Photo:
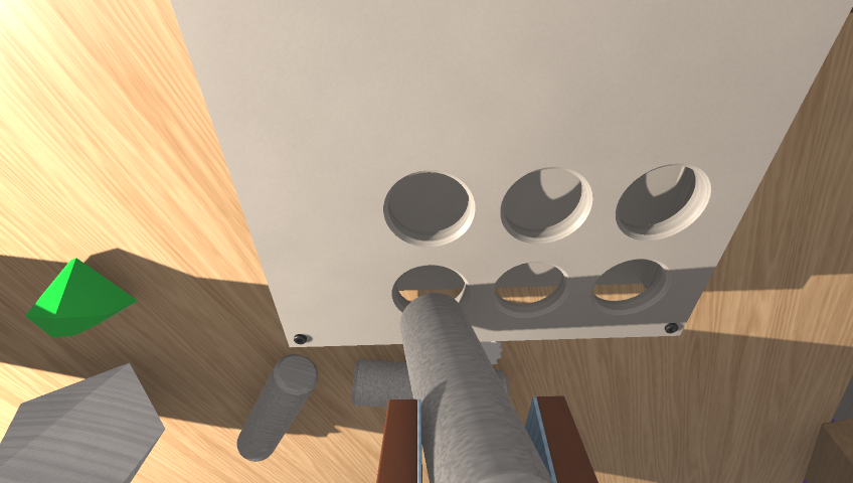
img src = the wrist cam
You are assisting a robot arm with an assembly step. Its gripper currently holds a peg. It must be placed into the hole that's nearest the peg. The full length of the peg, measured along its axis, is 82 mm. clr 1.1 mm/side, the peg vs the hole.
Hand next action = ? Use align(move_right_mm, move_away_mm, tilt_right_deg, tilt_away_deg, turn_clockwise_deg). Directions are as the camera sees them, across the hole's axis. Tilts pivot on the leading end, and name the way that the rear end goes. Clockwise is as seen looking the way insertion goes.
align(0.1, -6.6, -8, 21, 0)
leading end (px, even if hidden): (431, 320)
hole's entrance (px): (431, 294)
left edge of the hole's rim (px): (395, 295)
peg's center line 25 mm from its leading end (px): (445, 359)
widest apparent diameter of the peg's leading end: 54 px
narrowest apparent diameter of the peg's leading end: 48 px
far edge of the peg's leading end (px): (434, 344)
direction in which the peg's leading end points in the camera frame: [-0.15, -0.29, 0.94]
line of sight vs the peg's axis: 29°
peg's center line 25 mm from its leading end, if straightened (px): (434, 382)
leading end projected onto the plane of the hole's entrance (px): (431, 307)
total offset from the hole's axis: 6.6 mm
